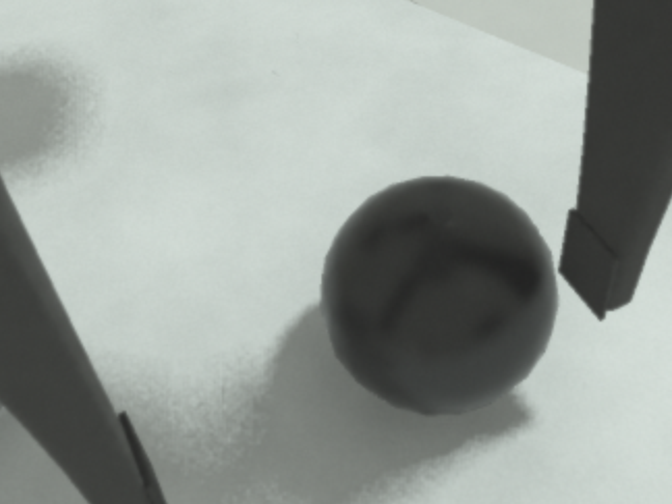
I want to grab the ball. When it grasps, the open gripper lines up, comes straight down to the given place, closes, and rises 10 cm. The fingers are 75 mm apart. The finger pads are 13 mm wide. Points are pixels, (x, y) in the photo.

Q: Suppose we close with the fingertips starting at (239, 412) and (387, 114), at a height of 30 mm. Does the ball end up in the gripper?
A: No
